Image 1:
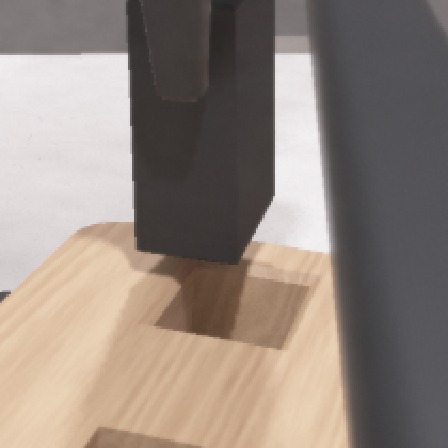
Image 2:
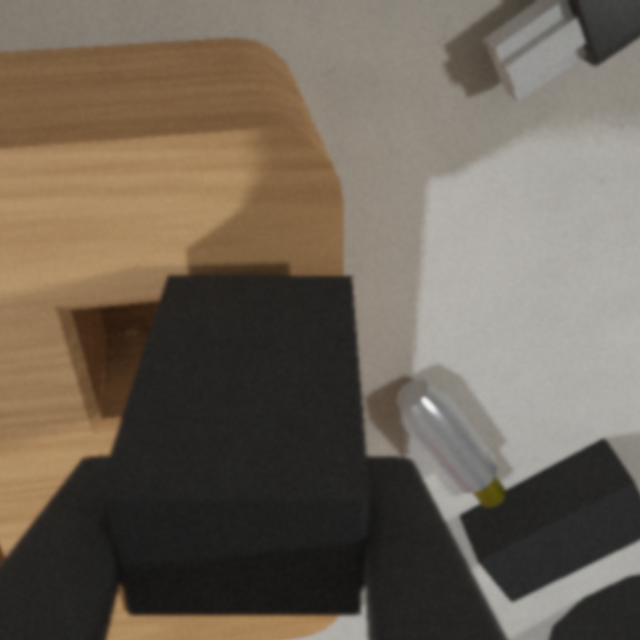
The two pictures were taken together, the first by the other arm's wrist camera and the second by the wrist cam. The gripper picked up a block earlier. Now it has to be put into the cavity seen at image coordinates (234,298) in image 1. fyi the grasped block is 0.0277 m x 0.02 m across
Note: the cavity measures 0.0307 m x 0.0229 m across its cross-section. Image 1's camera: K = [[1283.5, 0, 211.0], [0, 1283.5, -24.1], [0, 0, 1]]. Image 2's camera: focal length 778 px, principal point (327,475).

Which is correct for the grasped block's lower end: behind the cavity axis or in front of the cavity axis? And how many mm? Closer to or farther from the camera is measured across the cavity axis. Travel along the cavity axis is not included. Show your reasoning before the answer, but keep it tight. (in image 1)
Image 1: tip at (208,225), cavity at (234,298)
Image 2: tip at (263,330), cavity at (176,363)
Let g be the gap along the axis, d the offset away from image 1's camera, and s the offset to the right in image 1
s ≈ -6.1 mm
In image 1 it looks 13.3 mm out along the axis: 0.92 g + 0.4 d + 0.01 s = 13.3
In image 2 it looks 13.8 mm across the axis (right is positive): 0.95 d + 0.32 s = 13.8
Solving: g = 7.3 mm, d = 16.6 mm
Answer: Behind, 16.6 mm
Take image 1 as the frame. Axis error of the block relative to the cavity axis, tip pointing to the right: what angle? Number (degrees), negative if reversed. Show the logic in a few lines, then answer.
Tip at (208,225)
20 mm back along its center line: (206,131)
If it were straight, that would be at (215,126)
The difference has a component of 8.7 px to the left
At about 5.23 px/mm, that's 8.7 / 5.23 = 1.7 mm
Its tail end leans asin(1.7 / 20) = 5° that way, so its tip points to the right
Answer: 5
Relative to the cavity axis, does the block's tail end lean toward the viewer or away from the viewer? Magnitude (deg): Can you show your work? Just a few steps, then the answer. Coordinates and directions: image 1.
Tip at (208,225)
20 mm back along its center line: (206,131)
If it were straight, that would be at (215,126)
The difference has a component of 4.2 px toward the viewer
At about 1.49 px/mm, that's 4.2 / 1.49 = 2.8 mm
Its tail end leans asin(2.8 / 20) = 8° that way, so its tip points away from the viewer
Answer: Toward, 8°
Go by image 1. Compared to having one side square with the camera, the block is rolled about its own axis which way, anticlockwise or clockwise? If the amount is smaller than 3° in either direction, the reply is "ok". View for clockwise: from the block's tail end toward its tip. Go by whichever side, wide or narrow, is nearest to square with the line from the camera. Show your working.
Across its tip, its midline runs from (163,219) to (253,231)
Square to the camera, that would run from (161,226) to (255,224)
So it's rolled about 17° clockwise
Answer: Clockwise
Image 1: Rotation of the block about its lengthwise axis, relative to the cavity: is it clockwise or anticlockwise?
Clockwise
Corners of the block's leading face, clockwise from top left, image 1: (183,189), (270,200), (235,265), (141,251)
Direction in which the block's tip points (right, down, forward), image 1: [0.02, 0.95, 0.30]
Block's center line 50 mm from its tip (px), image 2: (240,558)
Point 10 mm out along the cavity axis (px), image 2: (178,398)
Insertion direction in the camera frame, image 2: [-0.17, -0.67, 0.72]
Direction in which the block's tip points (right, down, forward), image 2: [-0.01, -0.65, 0.76]
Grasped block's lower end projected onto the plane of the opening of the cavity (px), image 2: (258,306)
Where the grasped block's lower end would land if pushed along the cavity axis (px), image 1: (205,260)
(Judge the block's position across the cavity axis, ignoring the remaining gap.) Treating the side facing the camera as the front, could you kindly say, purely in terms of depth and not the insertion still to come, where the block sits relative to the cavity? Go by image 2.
In front of it
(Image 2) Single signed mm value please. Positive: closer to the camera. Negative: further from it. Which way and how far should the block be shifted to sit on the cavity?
-9.7
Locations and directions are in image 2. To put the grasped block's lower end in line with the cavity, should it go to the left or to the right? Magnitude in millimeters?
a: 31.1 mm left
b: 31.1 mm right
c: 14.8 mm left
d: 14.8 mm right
c
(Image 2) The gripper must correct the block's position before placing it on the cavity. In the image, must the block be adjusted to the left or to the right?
To the left
